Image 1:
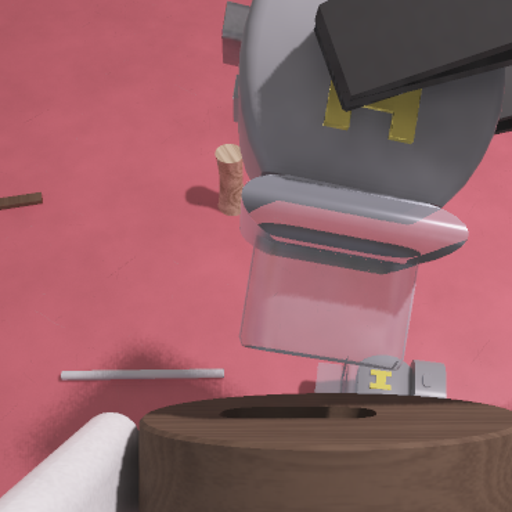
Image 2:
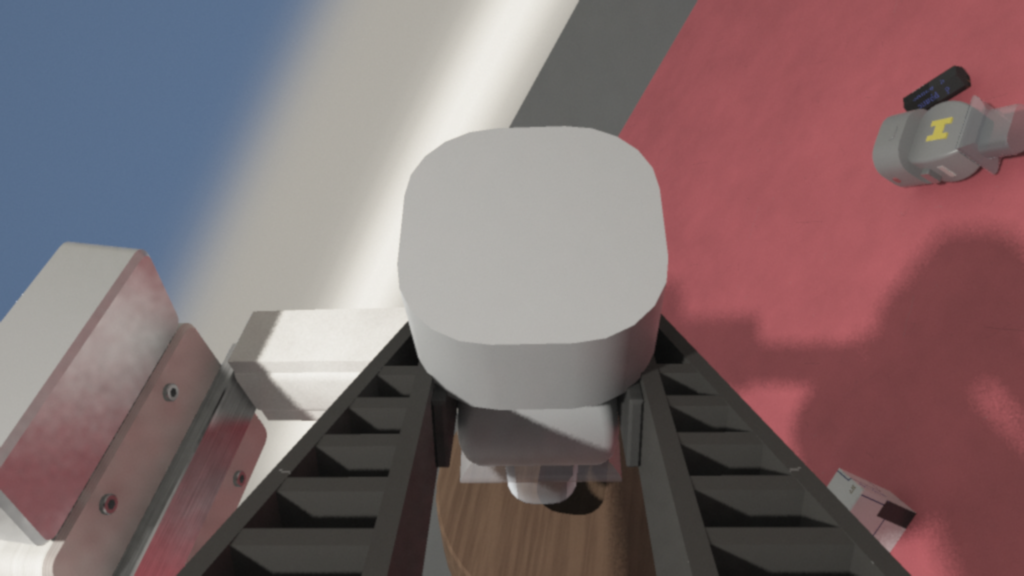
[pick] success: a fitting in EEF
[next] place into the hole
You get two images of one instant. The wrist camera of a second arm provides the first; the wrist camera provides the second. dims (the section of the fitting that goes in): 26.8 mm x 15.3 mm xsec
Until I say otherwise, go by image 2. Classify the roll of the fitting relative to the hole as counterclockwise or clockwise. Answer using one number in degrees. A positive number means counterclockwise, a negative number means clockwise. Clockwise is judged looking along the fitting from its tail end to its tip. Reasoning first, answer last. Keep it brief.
Across its tip, its midline runs from (509, 448) to (573, 447)
Matched to the hole, that would run from (509, 444) to (573, 452)
So it's rolled about 9° counterclockwise
Final answer: 9

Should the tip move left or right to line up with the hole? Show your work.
Tip at (541, 448), hole at (574, 462)
Gap along the axis ≈ 10.0 mm
Pushed straight in, it lands at (541, 472)
Its miss has a component of 32.8 px left
Scale that way ≈ 4.27 px/mm
Offset = 32.8 / 4.27 = 7.7 mm
Final answer: right

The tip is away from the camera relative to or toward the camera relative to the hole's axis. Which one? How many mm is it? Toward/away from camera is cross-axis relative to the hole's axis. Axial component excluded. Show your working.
Image 2: tip at (541, 448), hole at (574, 462)
Image 1: tip at (319, 357), hole at (298, 412)
Let g be the gap along the axis, d the offset away from image 2's camera, and s the offset to the right in image 2
s ≈ -7.7 mm
In image 2 it looks 2.6 mm out along the axis: 0.53 g + 0.85 d + 0.03 s = 2.6
In image 1 it looks 8.9 mm out along the axis: 0.99 g - 0.01 d + 0.13 s = 8.9
Solving: g = 10.0 mm, d = -2.9 mm
Final answer: toward, 2.9 mm

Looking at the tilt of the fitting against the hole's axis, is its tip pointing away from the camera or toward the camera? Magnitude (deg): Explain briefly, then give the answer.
If it were straight, the fitting would be seen about 33° from end-on
It's seen about 24° from end-on
Its tail end leans 33 - 24 = 9° toward the camera, so its tip points away from the camera
Final answer: away, 9°

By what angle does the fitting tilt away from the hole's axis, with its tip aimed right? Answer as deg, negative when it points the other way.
1
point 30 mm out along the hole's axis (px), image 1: (298, 241)
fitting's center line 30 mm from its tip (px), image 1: (348, 176)
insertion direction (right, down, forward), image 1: [0.00, 1.00, 0.00]
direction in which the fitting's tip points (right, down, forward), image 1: [-0.16, 0.99, 0.00]
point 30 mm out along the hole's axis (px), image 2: (578, 384)
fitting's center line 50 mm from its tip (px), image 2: (536, 330)
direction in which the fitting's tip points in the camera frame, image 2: [0.05, 0.57, 0.82]
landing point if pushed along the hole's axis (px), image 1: (319, 418)

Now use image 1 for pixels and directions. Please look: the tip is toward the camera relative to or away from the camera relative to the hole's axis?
toward

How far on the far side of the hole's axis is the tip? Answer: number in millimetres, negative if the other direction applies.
-7.4
